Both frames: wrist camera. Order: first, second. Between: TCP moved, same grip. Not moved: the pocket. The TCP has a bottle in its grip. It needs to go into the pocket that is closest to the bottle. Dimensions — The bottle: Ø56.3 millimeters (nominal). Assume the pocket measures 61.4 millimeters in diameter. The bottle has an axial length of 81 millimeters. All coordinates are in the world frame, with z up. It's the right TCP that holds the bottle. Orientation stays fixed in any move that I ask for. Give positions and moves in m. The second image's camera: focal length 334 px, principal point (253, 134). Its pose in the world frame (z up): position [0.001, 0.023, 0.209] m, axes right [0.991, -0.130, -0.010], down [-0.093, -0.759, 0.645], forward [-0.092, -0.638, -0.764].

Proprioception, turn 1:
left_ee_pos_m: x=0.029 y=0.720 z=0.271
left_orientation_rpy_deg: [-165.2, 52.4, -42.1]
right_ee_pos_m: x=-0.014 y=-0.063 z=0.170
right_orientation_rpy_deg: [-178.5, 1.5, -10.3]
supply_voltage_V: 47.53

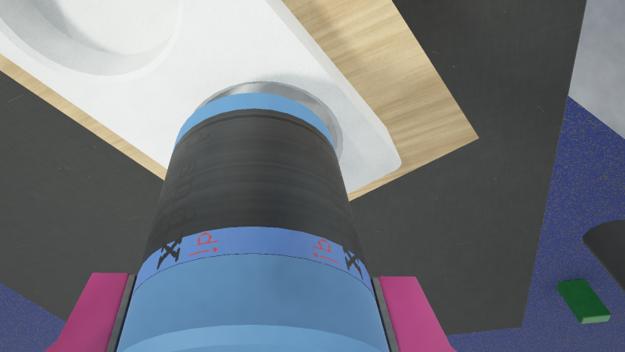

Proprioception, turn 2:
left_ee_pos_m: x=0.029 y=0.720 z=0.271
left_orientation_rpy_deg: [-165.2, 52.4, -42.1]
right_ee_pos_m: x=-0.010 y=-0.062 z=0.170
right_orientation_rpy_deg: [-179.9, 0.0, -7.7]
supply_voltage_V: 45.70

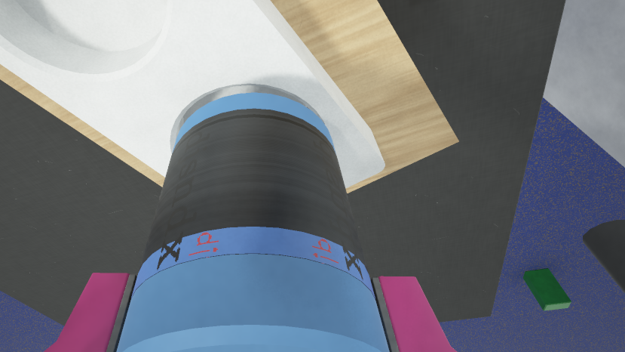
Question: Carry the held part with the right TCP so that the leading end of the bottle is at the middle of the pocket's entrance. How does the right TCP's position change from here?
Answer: x=-0.003 y=-0.010 z=-0.014

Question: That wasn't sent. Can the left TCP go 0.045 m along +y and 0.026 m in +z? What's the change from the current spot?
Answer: x=0.000 y=0.045 z=0.026
